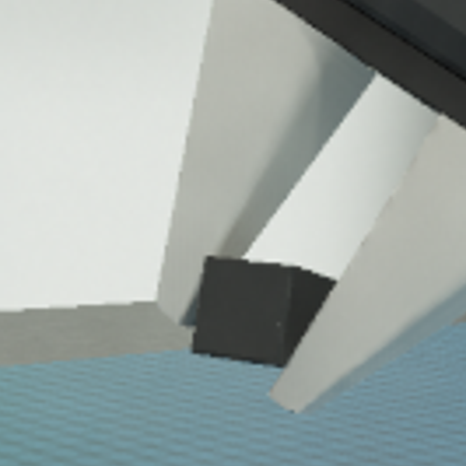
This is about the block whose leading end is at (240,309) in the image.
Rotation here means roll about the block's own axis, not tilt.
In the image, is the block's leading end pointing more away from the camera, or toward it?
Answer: Toward
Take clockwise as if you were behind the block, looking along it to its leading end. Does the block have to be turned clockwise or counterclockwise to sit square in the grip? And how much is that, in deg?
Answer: Counterclockwise, 28°
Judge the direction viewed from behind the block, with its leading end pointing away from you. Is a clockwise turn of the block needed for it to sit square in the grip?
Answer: No
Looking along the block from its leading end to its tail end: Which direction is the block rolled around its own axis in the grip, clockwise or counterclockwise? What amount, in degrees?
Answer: Counterclockwise, 28°
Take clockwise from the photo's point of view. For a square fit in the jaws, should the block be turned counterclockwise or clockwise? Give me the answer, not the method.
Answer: Clockwise
